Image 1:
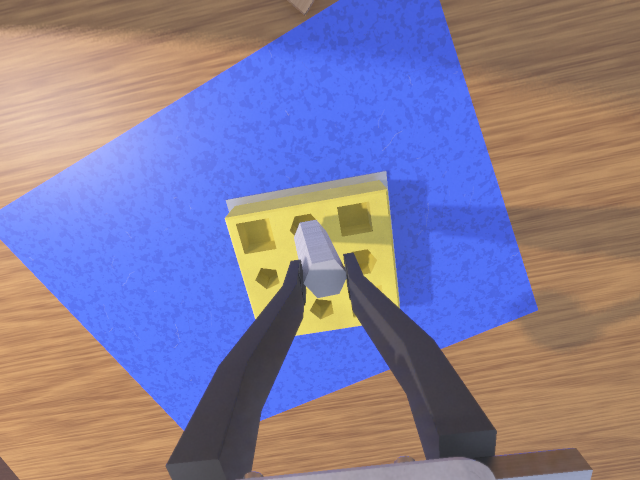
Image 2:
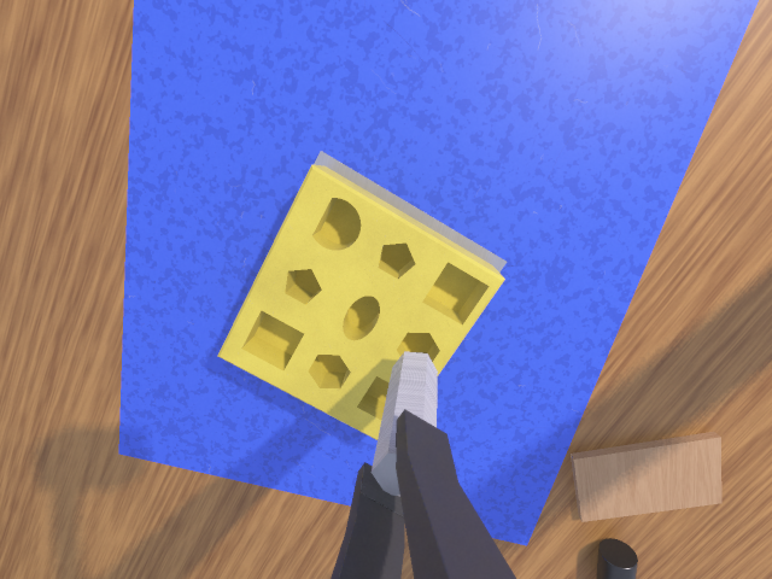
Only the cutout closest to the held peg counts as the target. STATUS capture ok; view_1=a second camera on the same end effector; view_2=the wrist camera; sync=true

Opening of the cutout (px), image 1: [305, 228]
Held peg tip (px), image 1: [310, 234]
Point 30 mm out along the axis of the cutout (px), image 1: [304, 242]
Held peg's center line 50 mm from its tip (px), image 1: [320, 262]
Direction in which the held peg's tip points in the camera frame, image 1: [-0.15, -0.35, 0.92]
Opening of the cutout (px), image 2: [418, 350]
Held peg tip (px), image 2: [414, 369]
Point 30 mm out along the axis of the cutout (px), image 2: [419, 375]
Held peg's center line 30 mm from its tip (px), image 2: [410, 404]
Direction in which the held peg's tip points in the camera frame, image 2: [0.13, -0.38, 0.91]
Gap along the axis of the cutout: 16.6 mm
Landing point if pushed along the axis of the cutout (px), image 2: [414, 356]
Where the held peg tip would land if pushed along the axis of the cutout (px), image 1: [310, 227]
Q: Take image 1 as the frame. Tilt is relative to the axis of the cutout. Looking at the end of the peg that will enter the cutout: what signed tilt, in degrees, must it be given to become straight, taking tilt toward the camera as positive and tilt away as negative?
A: 2°
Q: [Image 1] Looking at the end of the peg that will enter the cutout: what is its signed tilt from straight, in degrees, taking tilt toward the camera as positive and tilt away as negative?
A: -2°
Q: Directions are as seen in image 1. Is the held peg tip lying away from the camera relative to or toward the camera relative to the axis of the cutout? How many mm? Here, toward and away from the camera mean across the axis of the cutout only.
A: Toward, 1.1 mm
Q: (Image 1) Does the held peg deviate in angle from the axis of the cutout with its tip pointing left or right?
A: Left
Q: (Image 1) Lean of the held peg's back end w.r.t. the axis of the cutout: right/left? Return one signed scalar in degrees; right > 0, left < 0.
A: 8
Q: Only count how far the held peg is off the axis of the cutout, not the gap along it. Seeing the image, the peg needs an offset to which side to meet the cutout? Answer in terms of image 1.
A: The left
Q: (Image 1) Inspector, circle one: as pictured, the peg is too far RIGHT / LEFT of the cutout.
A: Right
